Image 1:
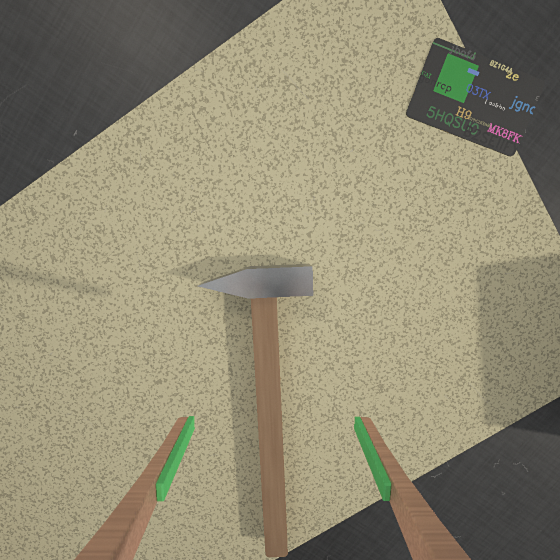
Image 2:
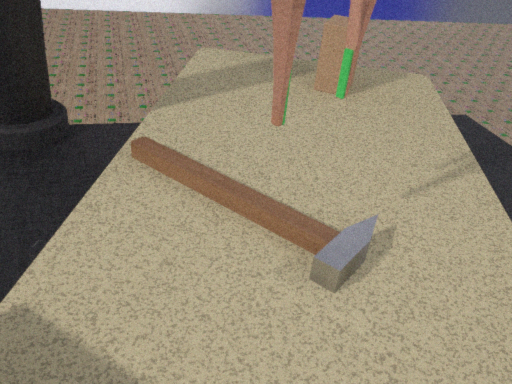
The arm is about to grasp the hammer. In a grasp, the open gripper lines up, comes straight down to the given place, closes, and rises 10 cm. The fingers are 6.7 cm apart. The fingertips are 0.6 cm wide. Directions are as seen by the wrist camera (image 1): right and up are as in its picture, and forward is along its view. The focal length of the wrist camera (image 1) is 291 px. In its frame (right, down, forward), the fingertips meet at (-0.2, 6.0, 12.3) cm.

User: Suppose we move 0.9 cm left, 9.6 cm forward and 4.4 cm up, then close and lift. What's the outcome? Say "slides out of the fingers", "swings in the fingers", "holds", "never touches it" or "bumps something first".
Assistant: holds
